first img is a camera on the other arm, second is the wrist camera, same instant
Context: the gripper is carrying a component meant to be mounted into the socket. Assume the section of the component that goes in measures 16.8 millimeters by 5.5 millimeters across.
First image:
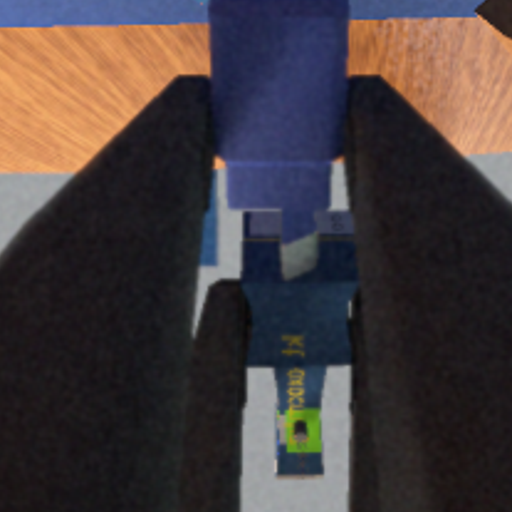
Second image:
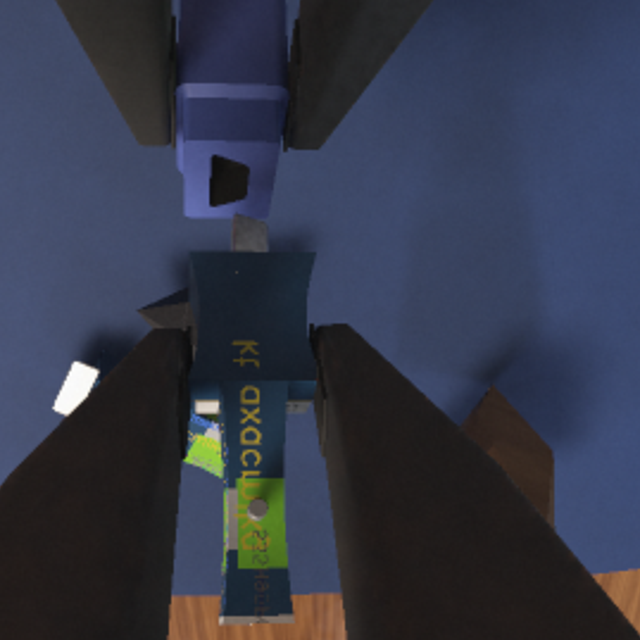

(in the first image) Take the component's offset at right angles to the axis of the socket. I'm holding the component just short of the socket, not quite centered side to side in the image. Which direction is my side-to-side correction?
Leftward.
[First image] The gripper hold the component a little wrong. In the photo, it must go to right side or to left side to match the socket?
Left side
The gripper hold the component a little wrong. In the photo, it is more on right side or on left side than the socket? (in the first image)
Right side
